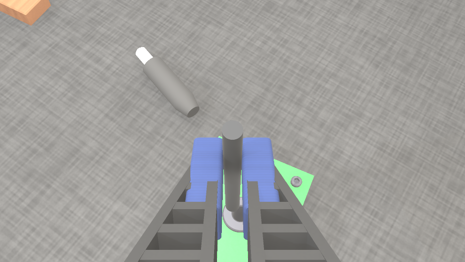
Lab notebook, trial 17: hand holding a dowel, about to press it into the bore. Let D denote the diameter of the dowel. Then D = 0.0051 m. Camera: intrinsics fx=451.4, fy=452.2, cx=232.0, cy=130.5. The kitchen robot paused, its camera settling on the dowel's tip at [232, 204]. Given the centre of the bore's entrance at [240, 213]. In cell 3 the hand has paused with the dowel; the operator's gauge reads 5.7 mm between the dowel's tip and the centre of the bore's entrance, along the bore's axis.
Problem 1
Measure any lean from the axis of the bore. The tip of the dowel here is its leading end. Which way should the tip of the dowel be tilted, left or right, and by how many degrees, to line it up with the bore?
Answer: Left, 2.4 degrees
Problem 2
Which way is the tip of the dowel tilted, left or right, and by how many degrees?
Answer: Right, 2.4 degrees
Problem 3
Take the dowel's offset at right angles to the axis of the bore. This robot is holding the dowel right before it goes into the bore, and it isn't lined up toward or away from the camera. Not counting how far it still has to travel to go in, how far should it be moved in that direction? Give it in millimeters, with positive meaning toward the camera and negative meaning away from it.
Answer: +0.7 mm
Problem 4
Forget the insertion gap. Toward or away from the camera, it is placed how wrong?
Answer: Too far away from the camera
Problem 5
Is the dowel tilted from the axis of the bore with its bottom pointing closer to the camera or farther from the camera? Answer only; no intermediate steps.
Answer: farther
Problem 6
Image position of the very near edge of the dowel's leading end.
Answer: [231, 211]
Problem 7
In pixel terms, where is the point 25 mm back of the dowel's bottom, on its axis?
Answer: [232, 181]
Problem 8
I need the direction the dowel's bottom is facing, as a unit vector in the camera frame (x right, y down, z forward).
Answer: [0.00, 0.44, 0.90]
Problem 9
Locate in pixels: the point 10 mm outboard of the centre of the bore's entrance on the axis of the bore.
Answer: [242, 204]
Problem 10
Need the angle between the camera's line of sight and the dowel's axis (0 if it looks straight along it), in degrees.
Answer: 16.6
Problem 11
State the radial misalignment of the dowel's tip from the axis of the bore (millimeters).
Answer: 3.5
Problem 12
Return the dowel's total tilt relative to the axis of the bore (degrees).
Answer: 3.8
